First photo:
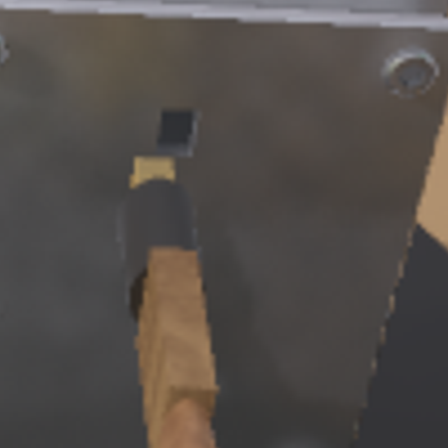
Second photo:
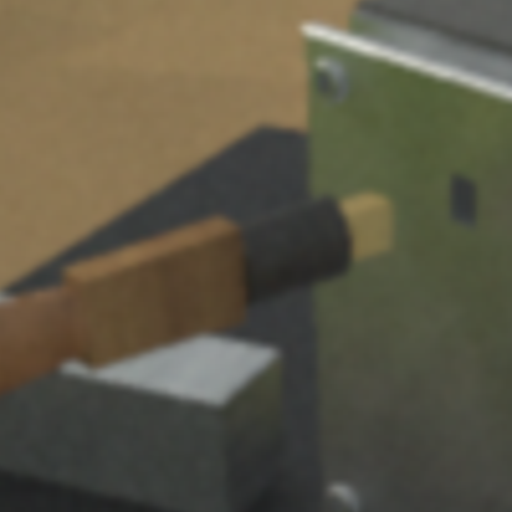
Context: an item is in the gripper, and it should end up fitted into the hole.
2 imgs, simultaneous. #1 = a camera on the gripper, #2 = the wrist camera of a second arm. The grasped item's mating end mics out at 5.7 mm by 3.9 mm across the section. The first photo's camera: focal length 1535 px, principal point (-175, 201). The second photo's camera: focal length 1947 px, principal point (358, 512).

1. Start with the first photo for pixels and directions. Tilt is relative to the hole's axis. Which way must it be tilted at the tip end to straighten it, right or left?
left

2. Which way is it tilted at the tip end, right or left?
right

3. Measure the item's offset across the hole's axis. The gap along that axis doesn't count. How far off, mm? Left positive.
4 mm
